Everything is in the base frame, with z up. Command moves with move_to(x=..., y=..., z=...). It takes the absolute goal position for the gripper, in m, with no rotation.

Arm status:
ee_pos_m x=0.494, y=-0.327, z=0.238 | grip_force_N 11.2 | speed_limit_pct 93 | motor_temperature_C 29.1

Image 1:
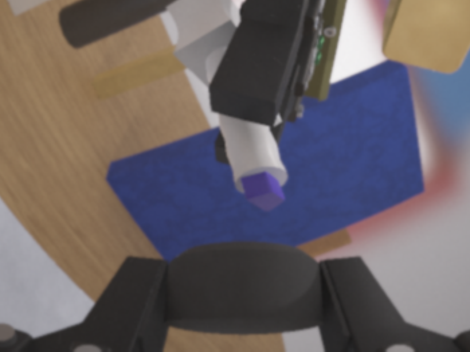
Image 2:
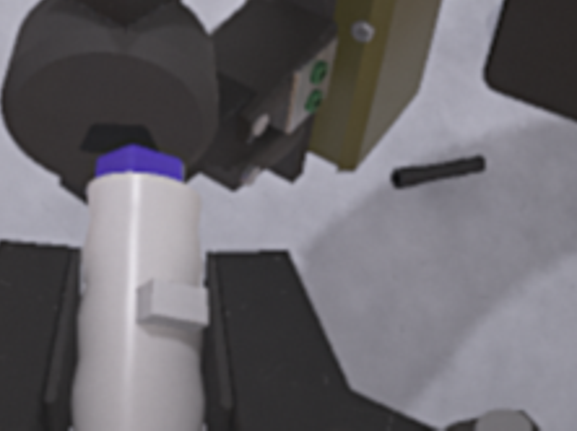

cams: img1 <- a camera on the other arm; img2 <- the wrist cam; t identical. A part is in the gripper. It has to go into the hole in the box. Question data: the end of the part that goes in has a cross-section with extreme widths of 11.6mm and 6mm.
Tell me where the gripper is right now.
x=0.494, y=-0.327, z=0.238
